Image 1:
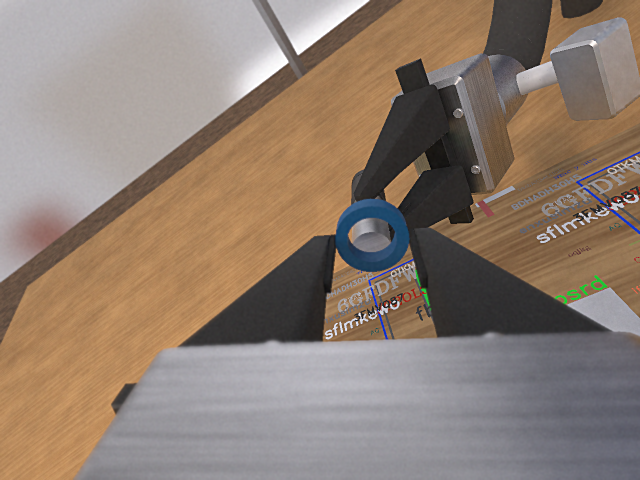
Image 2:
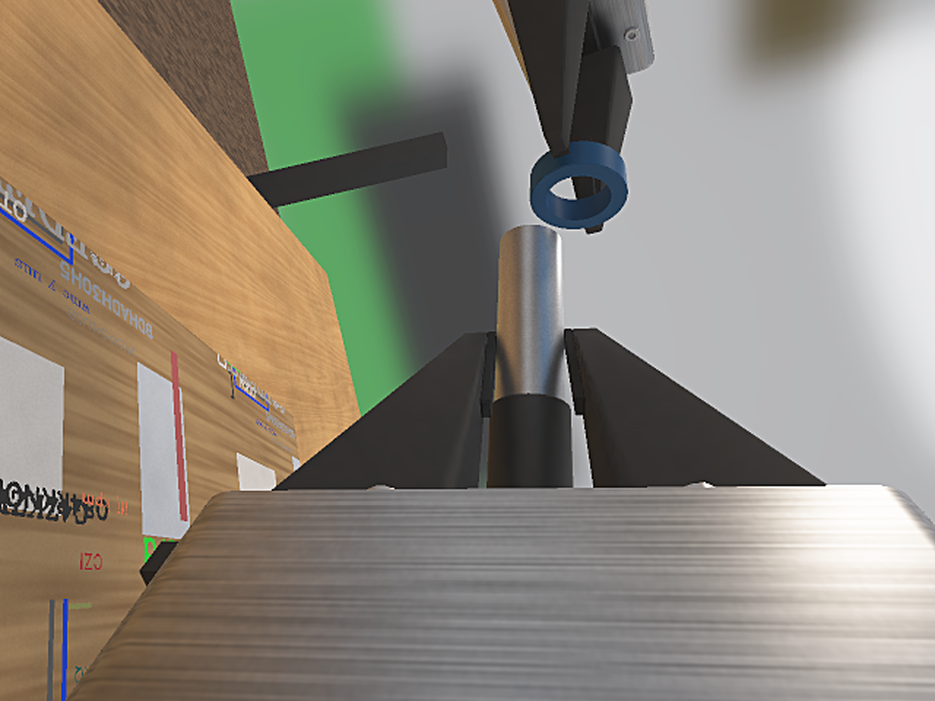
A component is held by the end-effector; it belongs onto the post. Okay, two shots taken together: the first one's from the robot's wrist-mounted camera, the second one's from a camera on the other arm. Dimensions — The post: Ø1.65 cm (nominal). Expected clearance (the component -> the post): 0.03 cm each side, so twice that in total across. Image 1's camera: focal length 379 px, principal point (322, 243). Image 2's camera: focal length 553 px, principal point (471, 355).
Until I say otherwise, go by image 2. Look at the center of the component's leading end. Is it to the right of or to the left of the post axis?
right

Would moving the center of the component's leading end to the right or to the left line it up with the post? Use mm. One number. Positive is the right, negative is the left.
-13

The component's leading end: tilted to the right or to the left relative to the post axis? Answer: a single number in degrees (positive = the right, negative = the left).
0.0

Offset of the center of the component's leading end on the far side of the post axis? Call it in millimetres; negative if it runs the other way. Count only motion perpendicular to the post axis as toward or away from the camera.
-4
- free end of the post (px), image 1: (371, 250)
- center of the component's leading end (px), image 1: (371, 231)
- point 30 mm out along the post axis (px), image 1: (374, 292)
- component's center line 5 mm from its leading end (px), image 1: (371, 237)
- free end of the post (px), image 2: (530, 244)
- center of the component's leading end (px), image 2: (578, 199)
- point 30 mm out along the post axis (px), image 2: (530, 160)
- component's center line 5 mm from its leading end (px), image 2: (577, 184)
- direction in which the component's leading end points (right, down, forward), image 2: [-0.05, 0.90, -0.43]
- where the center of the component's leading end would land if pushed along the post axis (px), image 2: (579, 231)
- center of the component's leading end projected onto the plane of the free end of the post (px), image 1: (370, 219)
